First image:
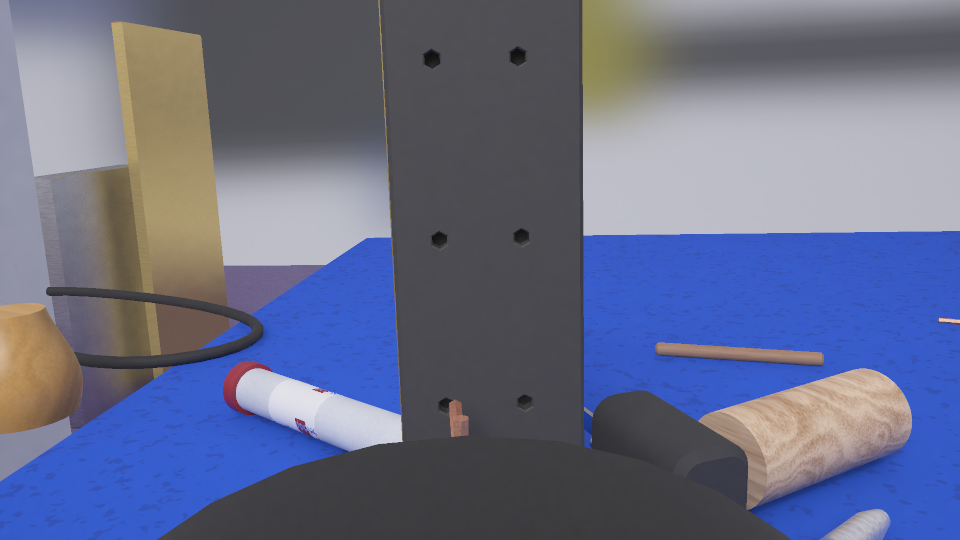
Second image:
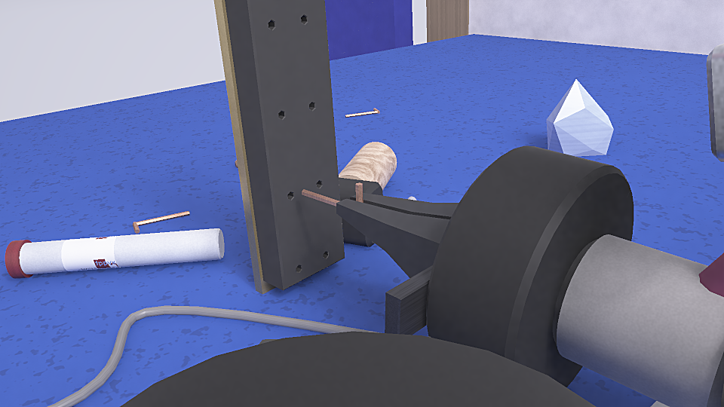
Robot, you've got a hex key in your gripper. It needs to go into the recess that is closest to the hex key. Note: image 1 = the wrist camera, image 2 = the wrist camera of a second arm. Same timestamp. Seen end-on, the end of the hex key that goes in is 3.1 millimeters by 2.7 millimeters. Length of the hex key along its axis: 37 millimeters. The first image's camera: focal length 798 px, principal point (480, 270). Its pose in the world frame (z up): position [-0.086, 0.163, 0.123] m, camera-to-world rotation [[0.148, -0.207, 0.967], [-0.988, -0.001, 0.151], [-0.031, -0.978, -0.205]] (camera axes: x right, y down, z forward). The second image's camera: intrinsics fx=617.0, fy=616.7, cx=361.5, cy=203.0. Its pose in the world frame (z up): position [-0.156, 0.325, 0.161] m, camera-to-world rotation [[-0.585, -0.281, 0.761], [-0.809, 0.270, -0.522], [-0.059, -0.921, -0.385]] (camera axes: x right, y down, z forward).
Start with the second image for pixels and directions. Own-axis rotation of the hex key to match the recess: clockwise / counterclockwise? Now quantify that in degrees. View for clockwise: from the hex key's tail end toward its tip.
2 degrees counterclockwise
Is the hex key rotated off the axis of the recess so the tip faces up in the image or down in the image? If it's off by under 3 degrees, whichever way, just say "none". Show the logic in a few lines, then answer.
Tip at (303, 192)
10 mm back along its center line: (318, 197)
If it were straight, that would be at (318, 196)
The difference has a component of 0.1 px down in the image
At about 2.2 px/mm, that's 0.1 / 2.2 = 0.0 mm
Its tail end leans asin(0.0 / 10) = 0° that way
Answer: none
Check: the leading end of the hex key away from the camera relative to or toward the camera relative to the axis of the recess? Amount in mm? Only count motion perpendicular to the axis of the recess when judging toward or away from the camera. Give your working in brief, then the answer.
The second image: tip at (303, 192), recess at (291, 196)
The first image: tip at (455, 405), recess at (446, 406)
Let g be the gap along the axis, d the offset away from the second image's camera, and s the offset downward in the second image
s ≈ -3.6 mm
In the second image it looks 4.9 mm out along the axis: 0.68 g + 0.73 d + 0.01 s = 4.9
In the first image it looks 1.9 mm across the axis (right is positive): 0.88 d - 0.48 s = 1.9
Solving: g = 7.0 mm, d = 0.2 mm
Answer: 0.2 mm away
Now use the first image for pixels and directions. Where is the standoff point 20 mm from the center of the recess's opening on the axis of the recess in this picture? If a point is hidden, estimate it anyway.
(445, 442)
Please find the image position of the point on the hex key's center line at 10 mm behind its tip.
(456, 424)
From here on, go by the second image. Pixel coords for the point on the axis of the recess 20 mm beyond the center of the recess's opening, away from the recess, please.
(319, 205)
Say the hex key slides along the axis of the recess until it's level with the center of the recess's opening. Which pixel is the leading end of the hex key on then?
(293, 189)
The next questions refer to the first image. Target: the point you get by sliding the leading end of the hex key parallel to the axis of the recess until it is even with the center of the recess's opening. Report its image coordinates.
(455, 394)
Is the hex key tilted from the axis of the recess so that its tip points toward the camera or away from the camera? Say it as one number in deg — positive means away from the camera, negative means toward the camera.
-1
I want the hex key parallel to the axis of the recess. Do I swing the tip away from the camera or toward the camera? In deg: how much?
1 degree away
